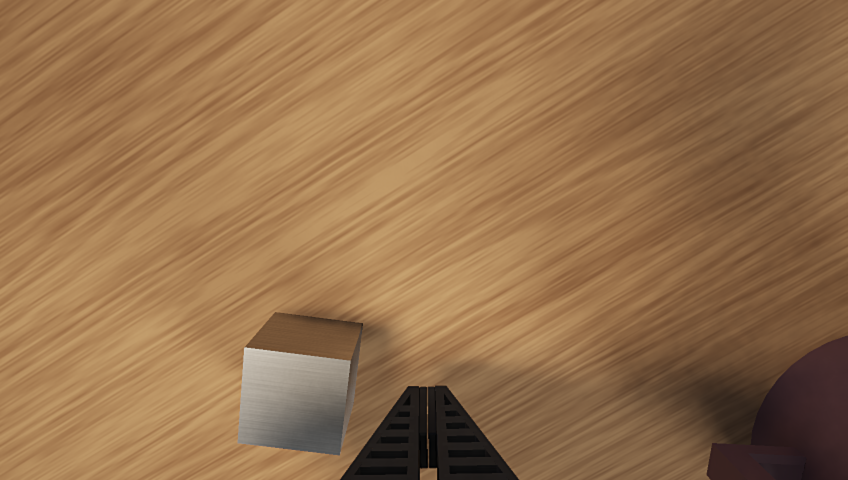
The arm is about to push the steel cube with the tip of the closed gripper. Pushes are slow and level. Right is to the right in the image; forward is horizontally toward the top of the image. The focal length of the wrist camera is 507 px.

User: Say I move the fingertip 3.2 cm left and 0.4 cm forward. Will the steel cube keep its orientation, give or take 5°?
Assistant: Yes.

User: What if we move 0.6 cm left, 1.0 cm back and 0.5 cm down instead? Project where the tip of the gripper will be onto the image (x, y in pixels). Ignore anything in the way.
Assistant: [409, 422]

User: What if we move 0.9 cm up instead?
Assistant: [427, 416]

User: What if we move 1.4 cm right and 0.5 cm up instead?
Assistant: [471, 411]
